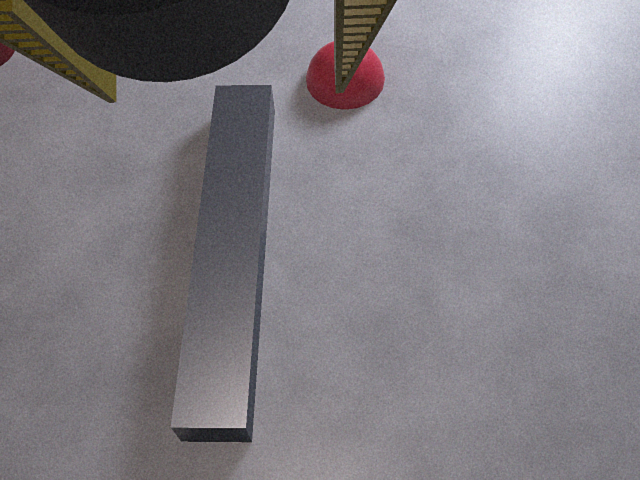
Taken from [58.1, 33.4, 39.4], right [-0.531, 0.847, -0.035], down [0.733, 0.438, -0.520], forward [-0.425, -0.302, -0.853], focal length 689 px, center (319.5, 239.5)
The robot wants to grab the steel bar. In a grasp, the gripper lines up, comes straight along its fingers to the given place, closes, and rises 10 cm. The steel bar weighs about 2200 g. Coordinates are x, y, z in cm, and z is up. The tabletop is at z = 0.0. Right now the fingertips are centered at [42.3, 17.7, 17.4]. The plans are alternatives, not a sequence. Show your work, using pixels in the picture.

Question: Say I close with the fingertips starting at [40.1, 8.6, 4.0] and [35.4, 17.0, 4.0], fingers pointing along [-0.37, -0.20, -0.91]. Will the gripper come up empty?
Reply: Open fingertips: [165, 153] and [310, 156]
Their height above the table: 4.0 cm
Way in: clear.
Between the pads: nothing. They close 1.0 cm short of it.
Answer: Yes.

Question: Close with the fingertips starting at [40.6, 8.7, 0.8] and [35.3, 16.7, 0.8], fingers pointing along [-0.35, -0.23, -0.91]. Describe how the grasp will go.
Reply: Open fingertips: [172, 188] and [310, 182]
Their height above the table: 0.8 cm
Way in: clear.
The fingers overlap it by 2.5 cm from their tips.
Width at the pads: 4.1 cm
Once gripped, the pads press on it head-on.
Weight: about 2200 g
Center of mass: [231, 242]
That's more twist than the pads can resist.
Answer: It swings in the fingers, since they grip too far from its center of mass.
